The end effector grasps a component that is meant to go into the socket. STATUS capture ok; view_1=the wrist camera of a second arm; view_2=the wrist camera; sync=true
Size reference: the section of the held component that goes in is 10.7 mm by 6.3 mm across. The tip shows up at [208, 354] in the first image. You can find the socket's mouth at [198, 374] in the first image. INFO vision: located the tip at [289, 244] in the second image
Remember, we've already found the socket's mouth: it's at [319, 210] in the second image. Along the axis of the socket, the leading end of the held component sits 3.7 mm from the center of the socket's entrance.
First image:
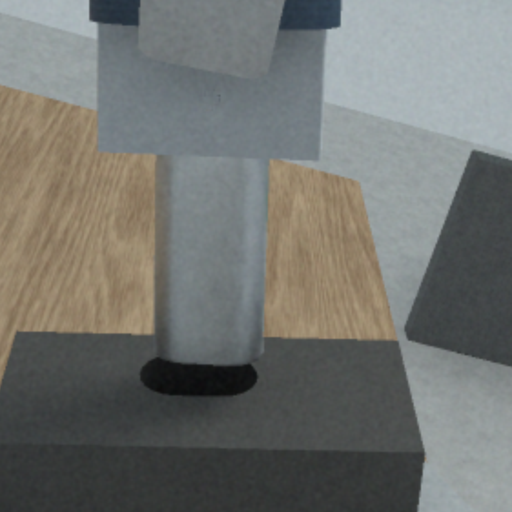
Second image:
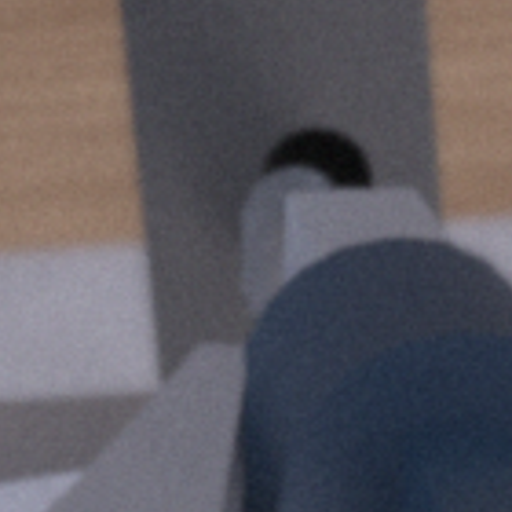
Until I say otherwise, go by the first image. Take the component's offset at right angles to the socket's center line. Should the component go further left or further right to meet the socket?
left
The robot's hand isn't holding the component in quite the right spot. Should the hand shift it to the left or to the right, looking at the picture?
It should shift it to the left.
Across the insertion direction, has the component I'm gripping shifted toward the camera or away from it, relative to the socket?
It has shifted toward the camera.
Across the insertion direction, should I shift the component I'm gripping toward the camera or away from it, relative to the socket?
I should shift it away from the camera.
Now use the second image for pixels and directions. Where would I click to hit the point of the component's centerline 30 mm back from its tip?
[384, 428]
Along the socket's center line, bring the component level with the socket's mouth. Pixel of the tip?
[293, 224]
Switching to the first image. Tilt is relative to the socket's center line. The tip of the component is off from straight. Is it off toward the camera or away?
toward
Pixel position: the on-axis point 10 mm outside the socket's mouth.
[200, 287]
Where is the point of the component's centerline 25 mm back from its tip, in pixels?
[213, 96]
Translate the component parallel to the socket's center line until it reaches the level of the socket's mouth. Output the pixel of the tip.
[207, 385]
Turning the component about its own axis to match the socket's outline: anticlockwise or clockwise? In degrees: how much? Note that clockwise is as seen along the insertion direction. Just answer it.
Anticlockwise, 5.9 degrees
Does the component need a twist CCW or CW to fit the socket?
It needs a 5.9° twist CCW.
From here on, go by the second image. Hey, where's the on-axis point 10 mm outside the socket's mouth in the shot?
[311, 265]
